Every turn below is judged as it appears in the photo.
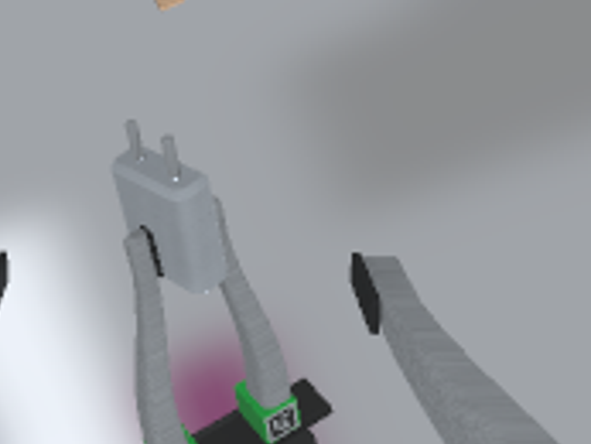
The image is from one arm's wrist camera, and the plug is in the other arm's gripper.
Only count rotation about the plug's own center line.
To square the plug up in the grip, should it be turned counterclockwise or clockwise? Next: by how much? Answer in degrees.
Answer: clockwise, 14.3 degrees

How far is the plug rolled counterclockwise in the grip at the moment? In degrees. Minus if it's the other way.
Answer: +14.3
